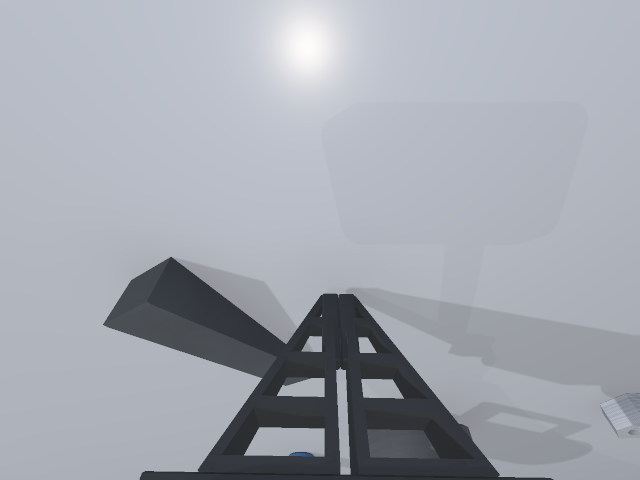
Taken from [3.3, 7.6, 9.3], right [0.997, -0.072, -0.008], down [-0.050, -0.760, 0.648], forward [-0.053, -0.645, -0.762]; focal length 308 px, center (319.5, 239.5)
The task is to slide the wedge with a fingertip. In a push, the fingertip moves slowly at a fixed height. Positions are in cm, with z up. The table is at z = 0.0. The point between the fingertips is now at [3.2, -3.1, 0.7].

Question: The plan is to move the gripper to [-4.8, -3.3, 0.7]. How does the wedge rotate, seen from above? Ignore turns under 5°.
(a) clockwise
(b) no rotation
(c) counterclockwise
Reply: c

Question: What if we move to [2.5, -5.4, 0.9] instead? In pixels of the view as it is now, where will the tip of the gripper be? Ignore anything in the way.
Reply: [324, 333]
